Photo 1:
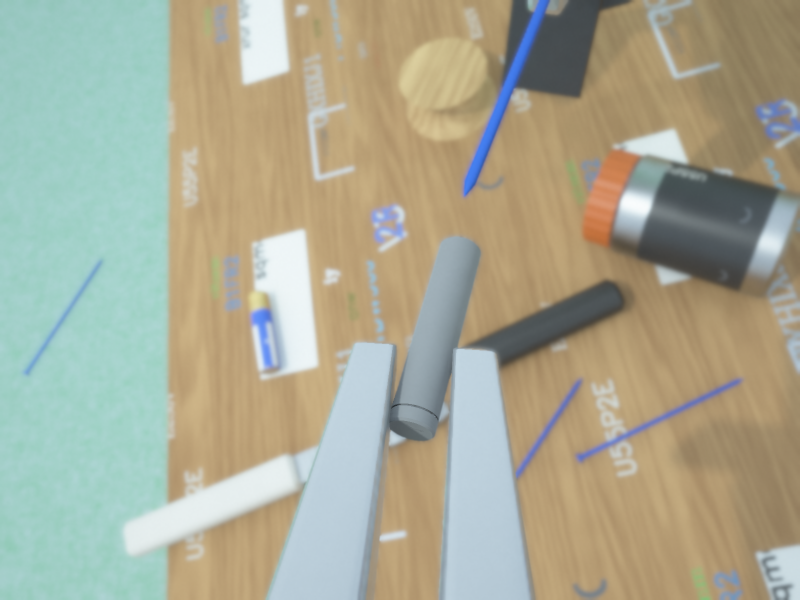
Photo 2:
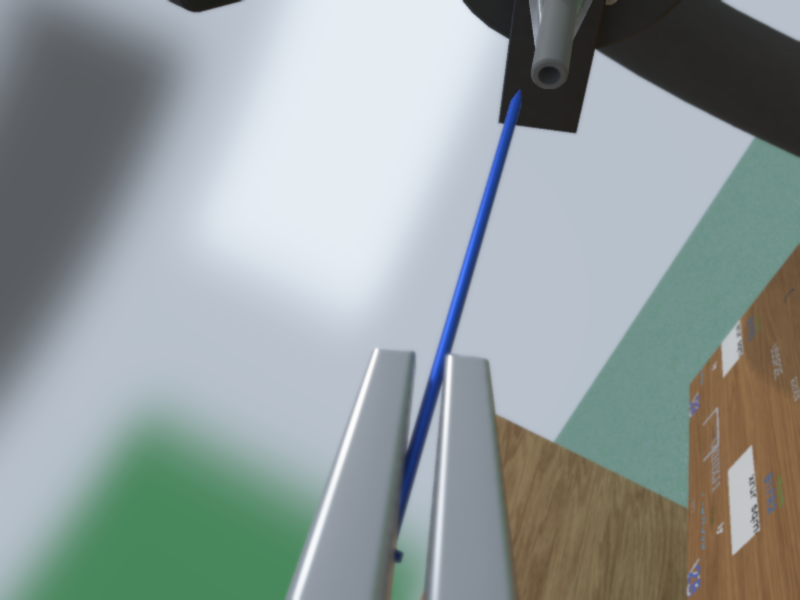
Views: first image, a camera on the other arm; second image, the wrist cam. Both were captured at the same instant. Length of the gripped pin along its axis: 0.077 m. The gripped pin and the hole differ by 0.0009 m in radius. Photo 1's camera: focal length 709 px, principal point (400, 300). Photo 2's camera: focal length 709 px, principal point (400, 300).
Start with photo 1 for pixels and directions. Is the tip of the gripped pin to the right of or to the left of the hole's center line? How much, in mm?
Left, 1.6 mm
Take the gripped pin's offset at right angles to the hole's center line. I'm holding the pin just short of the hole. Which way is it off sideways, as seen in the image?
Left.
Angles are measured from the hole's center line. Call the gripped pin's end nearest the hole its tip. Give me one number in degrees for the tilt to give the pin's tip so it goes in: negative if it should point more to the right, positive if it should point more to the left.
-5°
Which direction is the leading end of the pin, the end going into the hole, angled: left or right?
left
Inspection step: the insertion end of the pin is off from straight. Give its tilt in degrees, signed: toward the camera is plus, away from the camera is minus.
-5°
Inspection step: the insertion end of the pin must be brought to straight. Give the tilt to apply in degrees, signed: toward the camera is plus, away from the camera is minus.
5°
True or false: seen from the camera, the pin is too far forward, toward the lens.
True
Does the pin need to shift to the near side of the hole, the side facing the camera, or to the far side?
far
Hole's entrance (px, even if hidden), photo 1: (461, 248)
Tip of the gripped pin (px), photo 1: (464, 197)
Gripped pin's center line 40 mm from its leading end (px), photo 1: (535, 22)
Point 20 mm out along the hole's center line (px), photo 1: (487, 153)
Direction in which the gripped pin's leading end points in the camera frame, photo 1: [-0.35, 0.82, -0.46]
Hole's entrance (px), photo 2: (549, 75)
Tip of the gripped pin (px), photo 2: (519, 90)
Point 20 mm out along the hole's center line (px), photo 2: (535, 157)
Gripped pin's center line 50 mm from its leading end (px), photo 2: (442, 356)
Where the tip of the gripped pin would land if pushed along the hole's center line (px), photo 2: (524, 67)
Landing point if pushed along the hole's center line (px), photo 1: (455, 228)
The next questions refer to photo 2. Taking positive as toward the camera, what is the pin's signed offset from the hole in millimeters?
+1.0 mm
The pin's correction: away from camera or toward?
Away from the camera.
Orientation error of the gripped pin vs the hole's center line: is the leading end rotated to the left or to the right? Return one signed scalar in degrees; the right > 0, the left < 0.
4
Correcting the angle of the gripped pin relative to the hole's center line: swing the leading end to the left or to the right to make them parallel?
Left
